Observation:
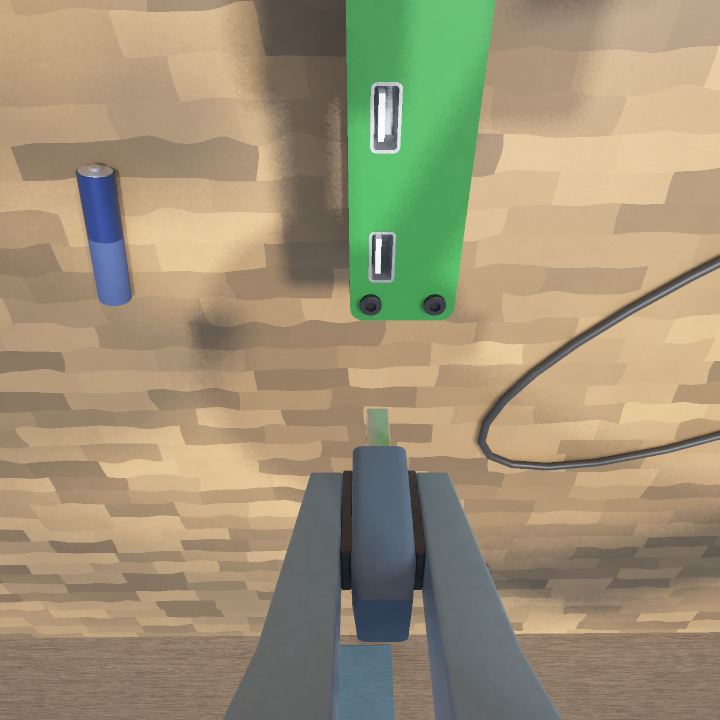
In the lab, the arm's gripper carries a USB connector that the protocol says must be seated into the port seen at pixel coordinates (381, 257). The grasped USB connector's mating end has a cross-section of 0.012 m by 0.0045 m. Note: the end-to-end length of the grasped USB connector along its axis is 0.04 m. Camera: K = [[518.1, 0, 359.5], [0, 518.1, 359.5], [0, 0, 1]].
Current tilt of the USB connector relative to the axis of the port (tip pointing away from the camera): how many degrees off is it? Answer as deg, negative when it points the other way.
0.0
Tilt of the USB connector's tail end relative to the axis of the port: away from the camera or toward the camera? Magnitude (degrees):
0.0°
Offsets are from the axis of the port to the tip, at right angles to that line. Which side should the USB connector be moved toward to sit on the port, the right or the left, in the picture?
right
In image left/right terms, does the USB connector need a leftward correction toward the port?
No
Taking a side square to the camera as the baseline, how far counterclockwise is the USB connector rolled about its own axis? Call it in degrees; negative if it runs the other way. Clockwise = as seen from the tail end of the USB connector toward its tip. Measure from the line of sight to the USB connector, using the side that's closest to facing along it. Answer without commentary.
-2.6
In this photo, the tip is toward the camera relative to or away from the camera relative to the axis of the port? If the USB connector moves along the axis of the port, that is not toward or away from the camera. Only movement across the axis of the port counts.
Away
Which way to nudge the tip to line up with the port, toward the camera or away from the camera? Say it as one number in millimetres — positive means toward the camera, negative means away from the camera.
+18.5
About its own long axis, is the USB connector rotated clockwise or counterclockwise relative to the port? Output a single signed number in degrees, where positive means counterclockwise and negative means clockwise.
0.0
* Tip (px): [376, 428]
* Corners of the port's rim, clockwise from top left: [372, 234], [393, 234], [391, 280], [371, 280]
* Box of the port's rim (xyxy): [371, 234, 393, 280]
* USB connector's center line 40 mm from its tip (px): [383, 620]
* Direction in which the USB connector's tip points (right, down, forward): [0.00, -0.62, 0.78]
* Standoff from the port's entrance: 41.1 mm
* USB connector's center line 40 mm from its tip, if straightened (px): [383, 620]
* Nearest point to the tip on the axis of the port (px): [389, 359]
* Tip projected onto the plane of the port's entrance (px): [373, 319]
